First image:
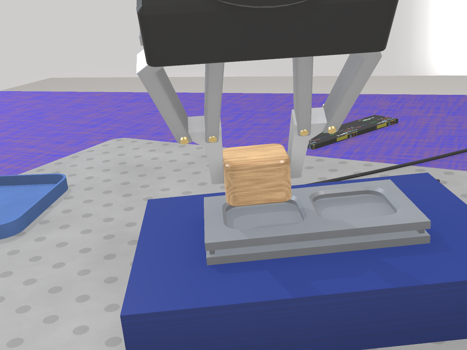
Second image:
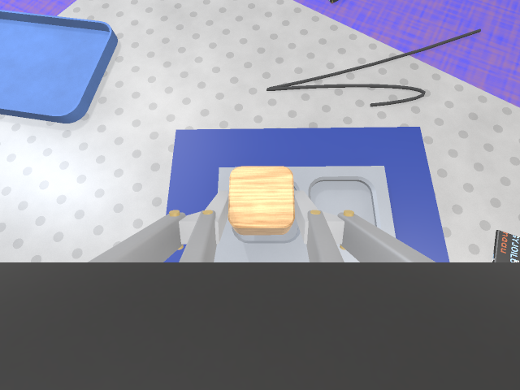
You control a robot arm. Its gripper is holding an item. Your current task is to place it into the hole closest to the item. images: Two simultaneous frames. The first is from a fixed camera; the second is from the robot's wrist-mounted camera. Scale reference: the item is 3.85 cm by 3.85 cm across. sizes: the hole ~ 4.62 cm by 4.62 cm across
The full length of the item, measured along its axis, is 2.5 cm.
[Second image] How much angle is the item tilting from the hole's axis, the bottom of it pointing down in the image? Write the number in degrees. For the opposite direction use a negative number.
0
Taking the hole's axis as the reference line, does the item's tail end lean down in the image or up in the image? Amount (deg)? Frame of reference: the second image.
0°
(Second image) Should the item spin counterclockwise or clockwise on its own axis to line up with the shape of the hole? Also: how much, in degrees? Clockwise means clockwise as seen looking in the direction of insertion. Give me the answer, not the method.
0°
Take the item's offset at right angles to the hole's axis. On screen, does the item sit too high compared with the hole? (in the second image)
No
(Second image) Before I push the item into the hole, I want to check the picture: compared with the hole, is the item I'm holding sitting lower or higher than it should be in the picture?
lower
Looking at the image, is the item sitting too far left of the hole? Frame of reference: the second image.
Yes
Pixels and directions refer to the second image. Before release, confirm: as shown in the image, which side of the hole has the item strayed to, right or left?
Left
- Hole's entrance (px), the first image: (263, 210)
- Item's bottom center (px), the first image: (257, 193)
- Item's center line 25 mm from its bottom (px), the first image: (254, 154)
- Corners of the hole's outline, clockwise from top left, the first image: (224, 200), (294, 194), (306, 221), (227, 229)
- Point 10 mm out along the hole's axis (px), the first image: (262, 195)
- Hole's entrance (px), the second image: (266, 208)
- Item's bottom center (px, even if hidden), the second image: (262, 207)
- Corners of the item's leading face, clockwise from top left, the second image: (236, 182), (288, 181), (289, 233), (234, 233)
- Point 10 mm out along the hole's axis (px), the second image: (266, 205)
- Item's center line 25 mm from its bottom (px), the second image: (261, 195)
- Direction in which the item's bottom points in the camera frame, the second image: [0.02, 0.30, 0.95]
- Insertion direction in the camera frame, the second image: [0.02, 0.30, 0.95]
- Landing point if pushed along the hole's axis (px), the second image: (262, 211)
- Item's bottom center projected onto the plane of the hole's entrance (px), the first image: (258, 212)
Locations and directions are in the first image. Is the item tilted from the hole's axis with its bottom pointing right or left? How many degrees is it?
0°
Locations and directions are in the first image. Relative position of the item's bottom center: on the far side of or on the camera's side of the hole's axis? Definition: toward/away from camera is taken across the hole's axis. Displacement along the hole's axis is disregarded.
Camera's side
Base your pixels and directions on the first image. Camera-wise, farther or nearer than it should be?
Nearer
